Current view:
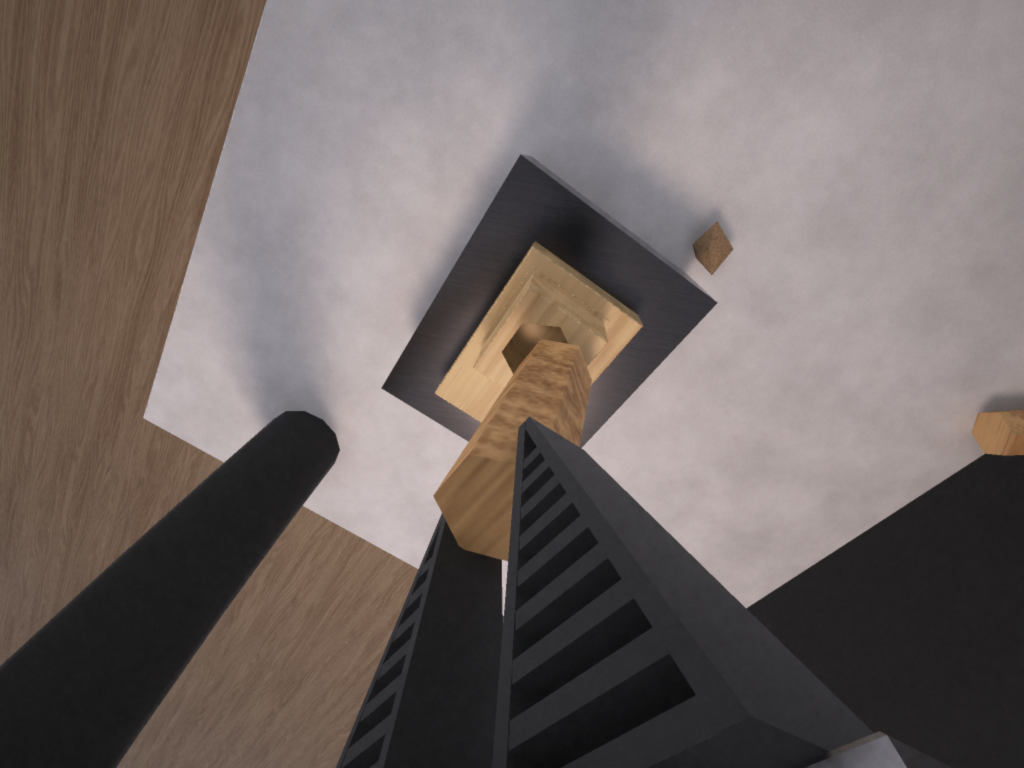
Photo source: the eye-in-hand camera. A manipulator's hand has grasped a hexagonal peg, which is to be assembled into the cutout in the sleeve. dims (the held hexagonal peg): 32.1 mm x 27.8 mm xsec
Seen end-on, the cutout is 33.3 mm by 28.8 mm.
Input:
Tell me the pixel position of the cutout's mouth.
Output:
(538, 355)
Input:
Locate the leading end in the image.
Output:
(555, 372)
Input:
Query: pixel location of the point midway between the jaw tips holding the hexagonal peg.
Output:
(509, 482)
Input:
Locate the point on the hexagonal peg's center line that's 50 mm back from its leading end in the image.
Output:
(533, 423)
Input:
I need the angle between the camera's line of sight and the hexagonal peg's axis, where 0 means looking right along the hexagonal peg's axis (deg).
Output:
21°
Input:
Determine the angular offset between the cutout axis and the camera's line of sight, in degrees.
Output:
23°
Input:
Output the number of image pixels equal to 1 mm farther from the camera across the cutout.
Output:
2.1
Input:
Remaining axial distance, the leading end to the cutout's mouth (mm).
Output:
8 mm
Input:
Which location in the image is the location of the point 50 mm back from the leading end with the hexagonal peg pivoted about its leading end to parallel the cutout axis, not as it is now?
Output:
(551, 435)
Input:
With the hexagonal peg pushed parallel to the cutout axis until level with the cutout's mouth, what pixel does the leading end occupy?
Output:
(555, 365)
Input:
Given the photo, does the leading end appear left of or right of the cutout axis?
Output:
right
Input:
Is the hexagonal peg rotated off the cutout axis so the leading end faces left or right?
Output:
right
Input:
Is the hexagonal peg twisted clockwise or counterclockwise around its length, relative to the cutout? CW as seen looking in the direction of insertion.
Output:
clockwise
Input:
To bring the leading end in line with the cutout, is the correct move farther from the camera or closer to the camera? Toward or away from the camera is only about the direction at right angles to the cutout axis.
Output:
closer
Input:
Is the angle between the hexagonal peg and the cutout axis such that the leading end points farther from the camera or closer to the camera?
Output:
farther
